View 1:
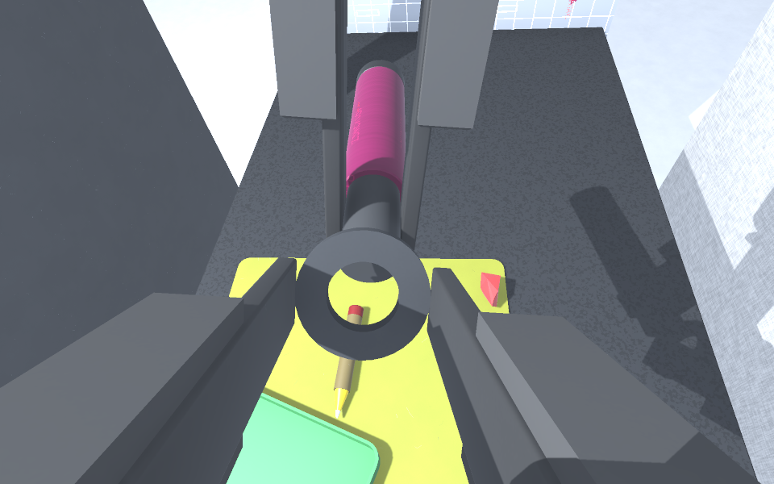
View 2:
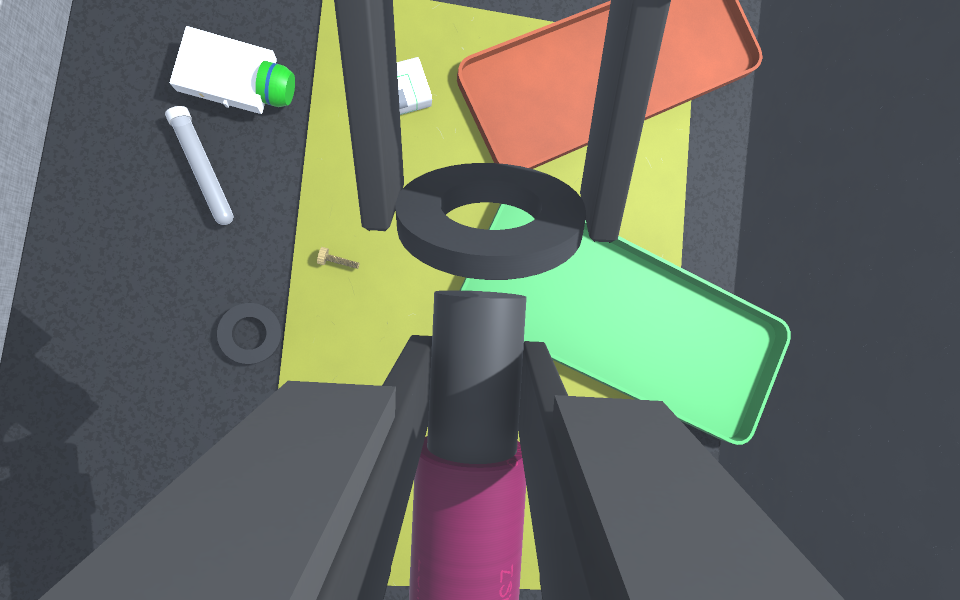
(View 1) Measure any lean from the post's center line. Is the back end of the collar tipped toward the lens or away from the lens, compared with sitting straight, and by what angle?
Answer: Toward the lens, 33.7°
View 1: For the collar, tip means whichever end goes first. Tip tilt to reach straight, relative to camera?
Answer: 33.7° toward the camera.
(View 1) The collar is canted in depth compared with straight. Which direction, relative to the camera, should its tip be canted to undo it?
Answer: Toward the camera
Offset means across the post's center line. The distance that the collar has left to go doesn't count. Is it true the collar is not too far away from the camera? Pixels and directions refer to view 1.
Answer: Yes
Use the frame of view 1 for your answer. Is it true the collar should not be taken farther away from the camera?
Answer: No
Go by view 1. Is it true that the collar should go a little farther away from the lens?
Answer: Yes
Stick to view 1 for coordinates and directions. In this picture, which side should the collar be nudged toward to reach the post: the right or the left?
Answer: It should be nudged toward the right.
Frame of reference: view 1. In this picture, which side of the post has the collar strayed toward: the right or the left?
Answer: It has strayed toward the left.
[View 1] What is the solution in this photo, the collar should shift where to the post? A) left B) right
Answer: B
